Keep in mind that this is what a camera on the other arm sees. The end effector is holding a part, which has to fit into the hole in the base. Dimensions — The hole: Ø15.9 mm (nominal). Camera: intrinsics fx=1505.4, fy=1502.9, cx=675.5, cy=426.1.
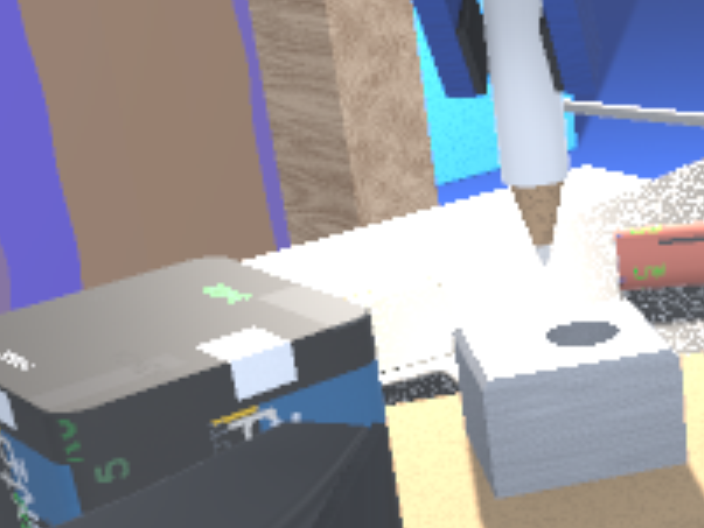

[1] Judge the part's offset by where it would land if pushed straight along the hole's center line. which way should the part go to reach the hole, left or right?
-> right
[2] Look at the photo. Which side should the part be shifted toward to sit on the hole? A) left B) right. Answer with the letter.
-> B
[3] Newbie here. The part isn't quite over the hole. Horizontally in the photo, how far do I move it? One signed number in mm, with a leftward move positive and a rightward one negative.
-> -6.3 mm
